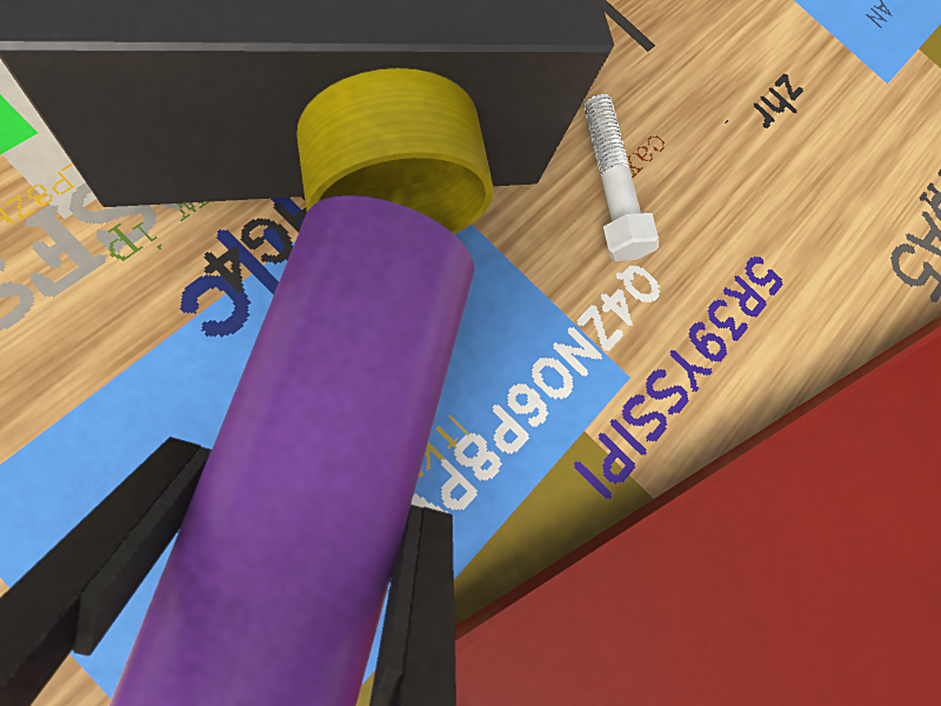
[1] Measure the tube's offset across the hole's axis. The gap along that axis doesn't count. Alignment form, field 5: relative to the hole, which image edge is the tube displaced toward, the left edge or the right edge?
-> Left edge

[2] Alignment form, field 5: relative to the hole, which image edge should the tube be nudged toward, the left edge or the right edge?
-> Right edge

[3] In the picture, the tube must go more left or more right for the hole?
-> More right

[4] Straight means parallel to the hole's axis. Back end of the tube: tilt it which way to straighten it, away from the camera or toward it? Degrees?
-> Away from the camera, 5.6°

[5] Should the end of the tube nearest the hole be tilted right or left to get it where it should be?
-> left

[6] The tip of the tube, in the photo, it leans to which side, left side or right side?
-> right

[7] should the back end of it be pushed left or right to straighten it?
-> right

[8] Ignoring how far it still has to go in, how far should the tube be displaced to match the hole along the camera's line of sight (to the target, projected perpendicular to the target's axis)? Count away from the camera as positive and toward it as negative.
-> +4.9 mm
